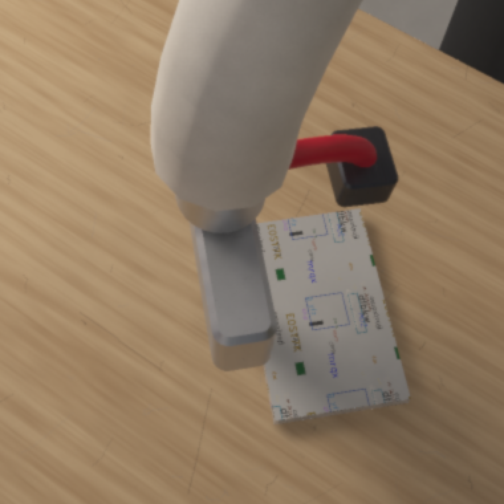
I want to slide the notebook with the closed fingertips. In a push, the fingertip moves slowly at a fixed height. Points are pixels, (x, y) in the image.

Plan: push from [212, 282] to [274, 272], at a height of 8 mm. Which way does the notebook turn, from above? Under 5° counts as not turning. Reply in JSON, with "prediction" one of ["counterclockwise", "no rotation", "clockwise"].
{"prediction": "clockwise"}
